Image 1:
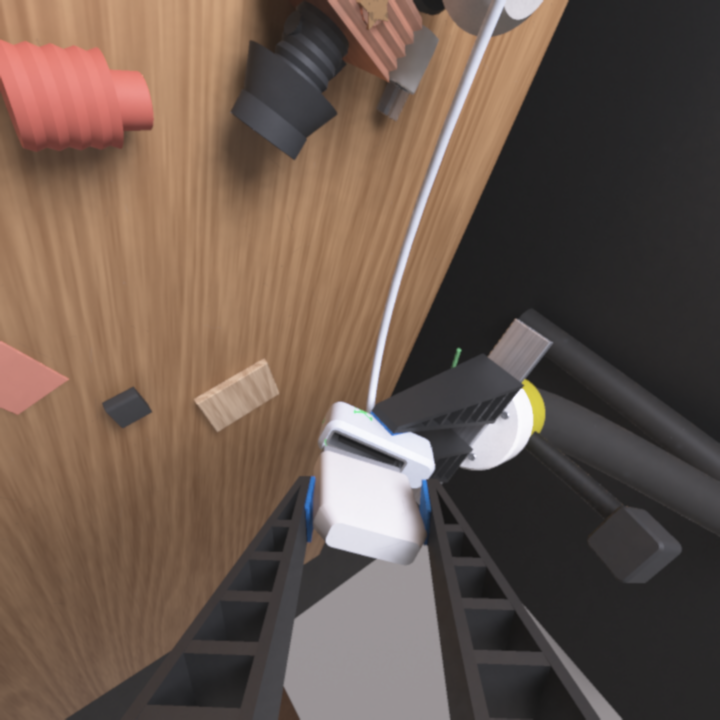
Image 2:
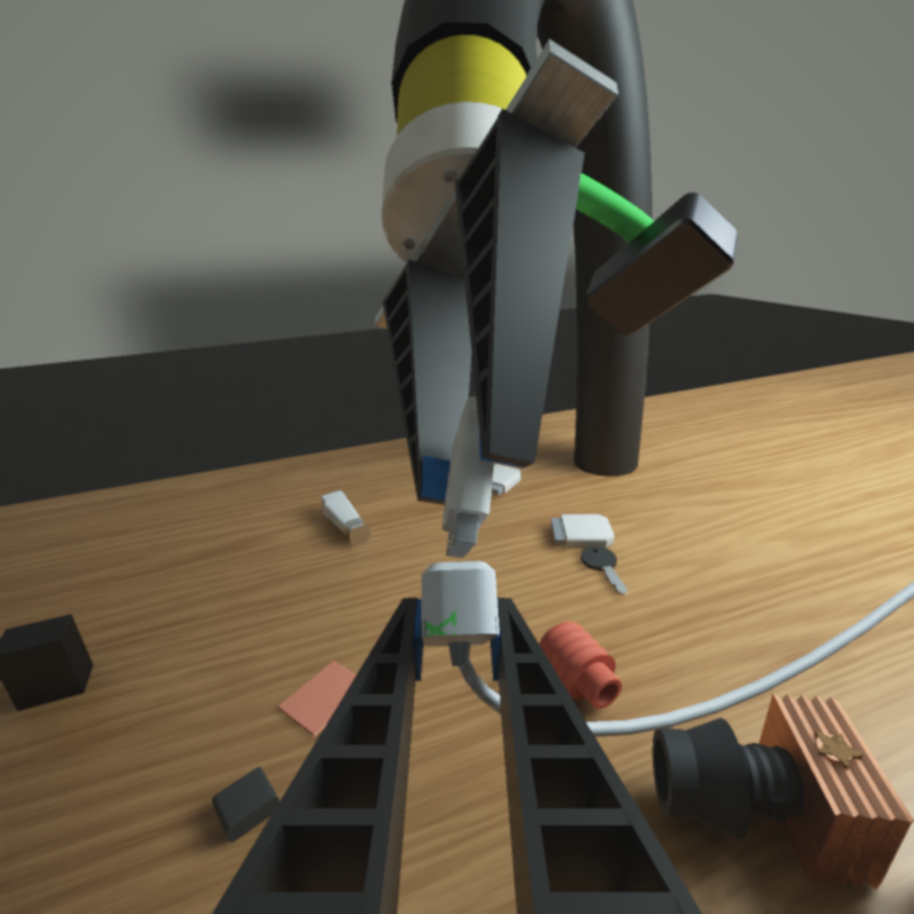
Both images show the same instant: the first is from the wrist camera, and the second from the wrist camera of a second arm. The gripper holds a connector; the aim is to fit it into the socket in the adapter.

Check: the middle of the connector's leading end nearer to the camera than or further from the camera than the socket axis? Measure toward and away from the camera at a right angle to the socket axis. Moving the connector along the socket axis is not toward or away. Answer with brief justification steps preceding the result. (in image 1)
Image 1: leading end at (359, 462), socket at (366, 452)
Image 2: leading end at (459, 550), socket at (457, 581)
Let g be the gap along the axis, d the offset away from image 1's camera, and s the offset to the right in image 1
s ≈ -2.6 mm
In image 1 it looks 3.8 mm out along the axis: 0.61 g + 0.79 d + 0.01 s = 3.8
In image 2 it looks 8.8 mm out along the axis: 0.99 g + 0.07 d + 0.14 s = 8.8
Solving: g = 9.4 mm, d = -2.4 mm
Answer: Nearer
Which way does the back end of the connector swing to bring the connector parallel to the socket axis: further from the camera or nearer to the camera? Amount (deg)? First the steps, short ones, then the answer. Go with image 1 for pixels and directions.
Leading end at (359, 462)
30 mm back along its center line: (368, 514)
If it were straight, that would be at (355, 523)
The difference has a component of 8.2 px nearer to the camera
At about 2.31 px/mm, that's 8.2 / 2.31 = 3.5 mm
Its back end leans asin(3.5 / 30) = 7° that way, so its leading end points further from the camera
Answer: Further, 7°
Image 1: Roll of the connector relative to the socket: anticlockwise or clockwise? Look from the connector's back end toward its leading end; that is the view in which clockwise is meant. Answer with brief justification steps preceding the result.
Across its leading end, its midline runs from (321, 450) to (396, 473)
Matched to the socket, that would run from (322, 448) to (395, 475)
So it's rolled about 4° anticlockwise
Answer: Anticlockwise
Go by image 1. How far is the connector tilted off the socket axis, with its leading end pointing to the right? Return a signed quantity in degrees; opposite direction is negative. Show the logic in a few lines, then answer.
Leading end at (359, 462)
30 mm back along its center line: (368, 514)
If it were straight, that would be at (355, 523)
The difference has a component of 12.6 px to the right
At about 3.12 px/mm, that's 12.6 / 3.12 = 4.0 mm
Its back end leans asin(4.0 / 30) = 8° that way, so its leading end points to the left
Answer: -8
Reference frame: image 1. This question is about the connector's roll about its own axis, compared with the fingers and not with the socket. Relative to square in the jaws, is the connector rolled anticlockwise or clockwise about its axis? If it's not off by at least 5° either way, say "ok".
Clockwise
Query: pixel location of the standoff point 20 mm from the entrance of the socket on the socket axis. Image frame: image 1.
(365, 487)
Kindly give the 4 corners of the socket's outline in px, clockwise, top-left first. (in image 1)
(334, 431), (405, 462), (397, 473), (327, 443)
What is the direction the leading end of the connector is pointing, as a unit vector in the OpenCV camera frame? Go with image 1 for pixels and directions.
[-0.09, -0.32, 0.94]
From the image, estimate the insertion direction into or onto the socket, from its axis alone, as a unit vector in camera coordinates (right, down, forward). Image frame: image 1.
[0.05, -0.43, 0.90]
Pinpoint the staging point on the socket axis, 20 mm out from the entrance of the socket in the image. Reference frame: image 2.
(454, 512)
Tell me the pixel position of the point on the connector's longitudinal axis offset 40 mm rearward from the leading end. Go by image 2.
(475, 424)
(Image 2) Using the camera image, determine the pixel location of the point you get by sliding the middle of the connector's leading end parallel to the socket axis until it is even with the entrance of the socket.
(460, 583)
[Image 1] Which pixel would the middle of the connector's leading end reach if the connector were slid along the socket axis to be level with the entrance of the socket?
(360, 447)
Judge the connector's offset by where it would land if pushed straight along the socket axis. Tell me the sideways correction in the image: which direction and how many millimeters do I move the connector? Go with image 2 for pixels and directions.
Left, 1.0 mm
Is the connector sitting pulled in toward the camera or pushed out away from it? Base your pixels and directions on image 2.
Pushed out away from the camera, 3.4 mm.
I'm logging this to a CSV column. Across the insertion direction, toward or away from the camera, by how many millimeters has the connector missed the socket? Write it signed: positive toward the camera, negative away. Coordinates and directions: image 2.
-3.4
